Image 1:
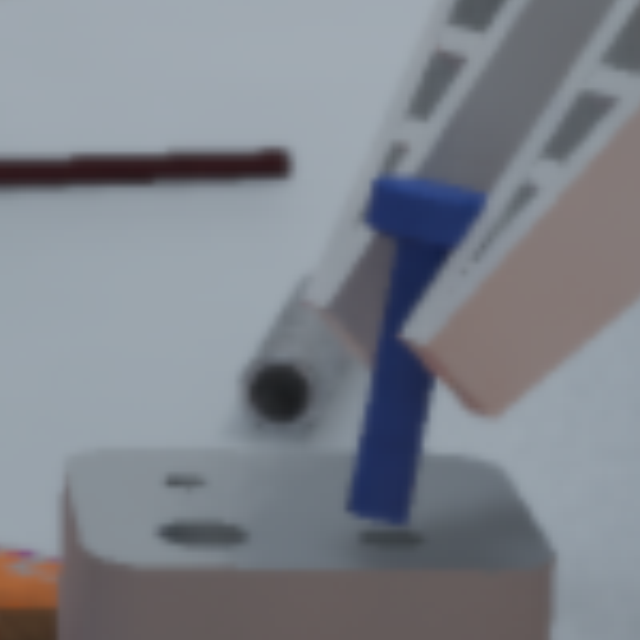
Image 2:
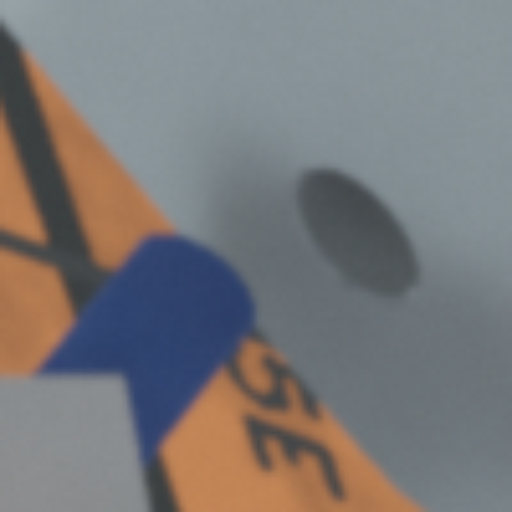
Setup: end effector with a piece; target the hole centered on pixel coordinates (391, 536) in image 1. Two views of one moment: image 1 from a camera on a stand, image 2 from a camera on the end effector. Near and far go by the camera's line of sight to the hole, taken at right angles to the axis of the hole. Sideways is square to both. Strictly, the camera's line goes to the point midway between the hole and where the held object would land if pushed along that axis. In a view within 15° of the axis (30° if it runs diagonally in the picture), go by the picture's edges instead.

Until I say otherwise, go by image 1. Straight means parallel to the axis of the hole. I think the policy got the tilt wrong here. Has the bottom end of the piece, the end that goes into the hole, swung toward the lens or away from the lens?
toward
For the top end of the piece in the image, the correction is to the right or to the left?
left
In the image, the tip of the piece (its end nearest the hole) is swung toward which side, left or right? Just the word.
left
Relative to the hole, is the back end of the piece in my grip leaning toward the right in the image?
Yes
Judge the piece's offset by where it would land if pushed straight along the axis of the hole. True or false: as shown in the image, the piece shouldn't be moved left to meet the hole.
True
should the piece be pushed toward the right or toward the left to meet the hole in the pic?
toward the right
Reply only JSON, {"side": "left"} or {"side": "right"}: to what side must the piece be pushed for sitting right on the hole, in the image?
{"side": "right"}
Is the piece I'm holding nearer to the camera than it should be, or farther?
It's nearer than it should be.
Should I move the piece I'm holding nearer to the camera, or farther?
I should move it farther.
